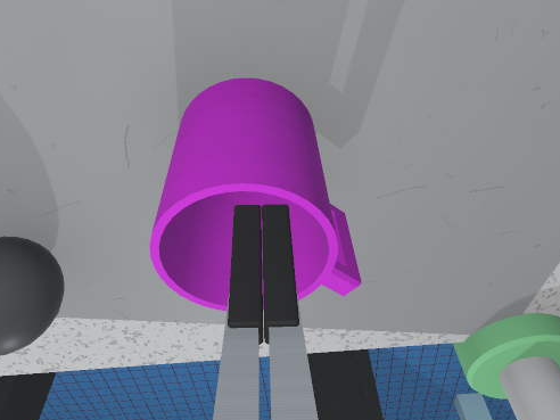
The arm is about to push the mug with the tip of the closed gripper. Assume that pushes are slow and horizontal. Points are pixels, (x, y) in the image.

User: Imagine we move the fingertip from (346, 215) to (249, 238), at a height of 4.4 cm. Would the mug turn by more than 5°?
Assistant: Yes
